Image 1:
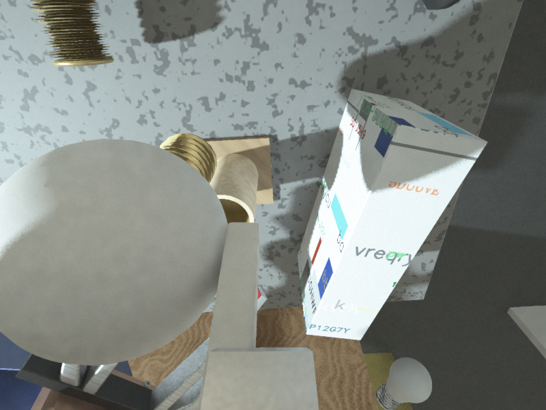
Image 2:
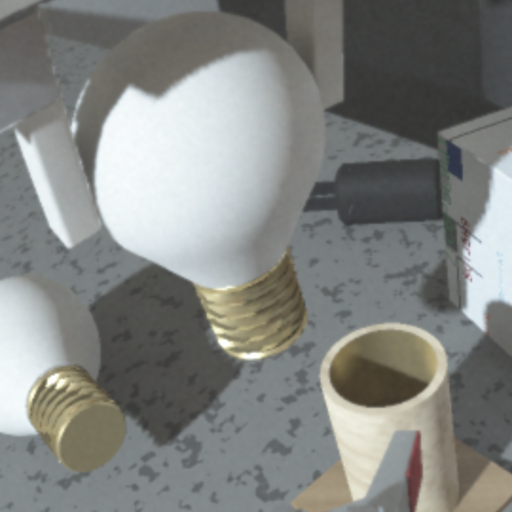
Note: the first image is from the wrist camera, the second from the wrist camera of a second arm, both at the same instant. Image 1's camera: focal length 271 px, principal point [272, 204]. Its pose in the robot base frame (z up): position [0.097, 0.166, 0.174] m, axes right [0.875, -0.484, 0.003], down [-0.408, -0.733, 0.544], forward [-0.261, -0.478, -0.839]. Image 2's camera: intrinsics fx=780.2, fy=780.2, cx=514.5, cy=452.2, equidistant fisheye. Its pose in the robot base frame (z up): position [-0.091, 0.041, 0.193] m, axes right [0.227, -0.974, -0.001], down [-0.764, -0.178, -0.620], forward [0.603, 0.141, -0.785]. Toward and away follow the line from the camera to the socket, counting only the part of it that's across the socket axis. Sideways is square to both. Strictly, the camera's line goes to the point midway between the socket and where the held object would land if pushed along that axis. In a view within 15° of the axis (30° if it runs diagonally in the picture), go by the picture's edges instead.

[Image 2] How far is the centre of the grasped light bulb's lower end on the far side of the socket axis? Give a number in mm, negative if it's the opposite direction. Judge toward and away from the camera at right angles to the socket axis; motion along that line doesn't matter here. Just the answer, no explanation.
+25
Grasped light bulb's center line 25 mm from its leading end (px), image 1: [170, 185]
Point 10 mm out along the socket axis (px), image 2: [377, 337]
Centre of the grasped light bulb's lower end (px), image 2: [263, 327]
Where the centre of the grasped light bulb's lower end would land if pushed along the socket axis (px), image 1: [190, 158]
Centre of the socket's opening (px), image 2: [383, 366]
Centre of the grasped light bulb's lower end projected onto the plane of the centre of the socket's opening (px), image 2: [264, 329]
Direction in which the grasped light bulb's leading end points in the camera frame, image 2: [0.04, 0.59, 0.81]
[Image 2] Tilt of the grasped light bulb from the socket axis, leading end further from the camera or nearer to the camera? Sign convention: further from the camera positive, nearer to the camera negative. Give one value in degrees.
+1
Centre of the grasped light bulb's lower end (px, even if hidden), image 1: [190, 159]
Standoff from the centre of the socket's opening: 1 mm
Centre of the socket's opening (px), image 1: [224, 220]
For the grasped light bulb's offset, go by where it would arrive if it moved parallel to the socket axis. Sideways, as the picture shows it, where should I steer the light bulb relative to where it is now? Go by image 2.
Further right
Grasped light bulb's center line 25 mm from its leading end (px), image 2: [237, 255]
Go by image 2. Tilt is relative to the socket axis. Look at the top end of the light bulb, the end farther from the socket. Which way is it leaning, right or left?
Left
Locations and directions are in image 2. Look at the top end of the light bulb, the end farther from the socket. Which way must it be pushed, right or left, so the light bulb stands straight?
Right
